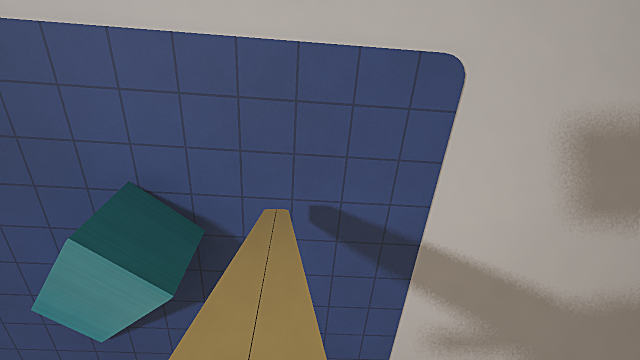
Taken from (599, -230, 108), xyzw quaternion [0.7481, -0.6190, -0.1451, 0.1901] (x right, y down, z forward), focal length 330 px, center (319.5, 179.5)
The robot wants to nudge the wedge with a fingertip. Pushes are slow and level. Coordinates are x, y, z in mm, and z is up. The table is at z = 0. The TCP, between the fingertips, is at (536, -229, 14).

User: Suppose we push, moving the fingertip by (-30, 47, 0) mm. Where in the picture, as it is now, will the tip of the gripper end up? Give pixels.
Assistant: (136, 265)

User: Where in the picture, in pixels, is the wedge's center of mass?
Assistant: (114, 273)

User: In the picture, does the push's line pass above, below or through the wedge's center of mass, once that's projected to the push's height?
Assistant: Through it

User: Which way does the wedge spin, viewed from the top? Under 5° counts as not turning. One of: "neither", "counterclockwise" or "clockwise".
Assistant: neither
